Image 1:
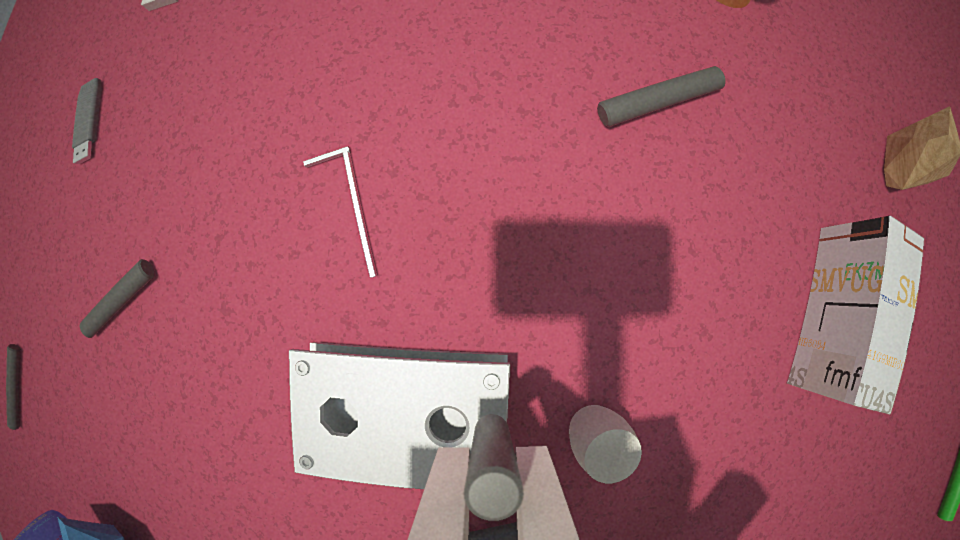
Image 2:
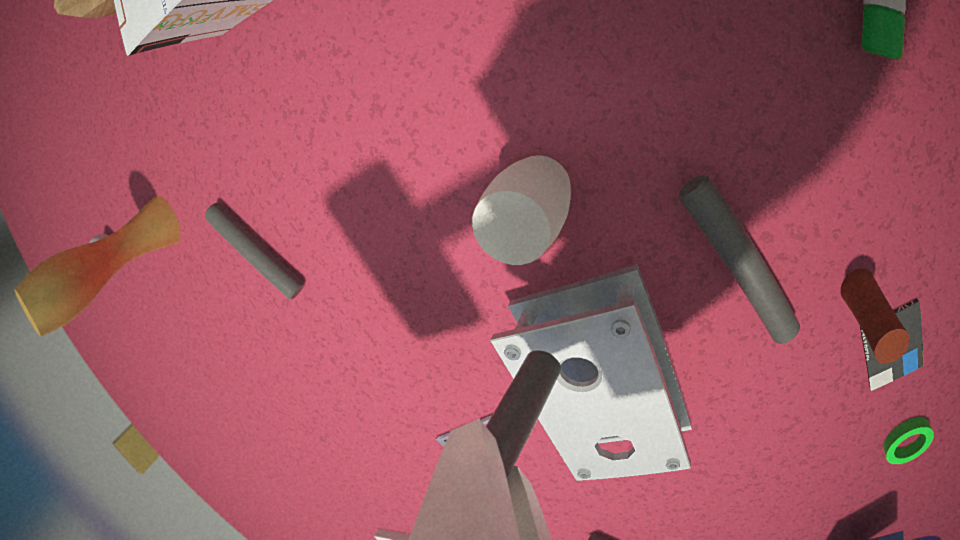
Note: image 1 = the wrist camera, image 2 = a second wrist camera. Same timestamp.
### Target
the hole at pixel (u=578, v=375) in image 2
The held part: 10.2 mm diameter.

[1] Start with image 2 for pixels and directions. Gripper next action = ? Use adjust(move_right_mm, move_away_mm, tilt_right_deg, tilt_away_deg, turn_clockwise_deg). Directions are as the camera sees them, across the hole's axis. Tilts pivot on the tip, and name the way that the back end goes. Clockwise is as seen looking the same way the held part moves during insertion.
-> adjust(10.3, 10.0, 6, -4, 0)
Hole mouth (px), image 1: (447, 426)
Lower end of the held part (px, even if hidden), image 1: (491, 430)
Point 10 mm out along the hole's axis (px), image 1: (443, 437)
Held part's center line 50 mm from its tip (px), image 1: (493, 481)
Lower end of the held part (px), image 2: (544, 362)
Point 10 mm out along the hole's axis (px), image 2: (571, 399)
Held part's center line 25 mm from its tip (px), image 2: (506, 432)
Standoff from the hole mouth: 0.0090 m
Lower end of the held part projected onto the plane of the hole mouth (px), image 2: (551, 341)
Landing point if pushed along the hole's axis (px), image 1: (491, 421)

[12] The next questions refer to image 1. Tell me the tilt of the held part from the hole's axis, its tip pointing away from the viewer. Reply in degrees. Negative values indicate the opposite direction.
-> 8
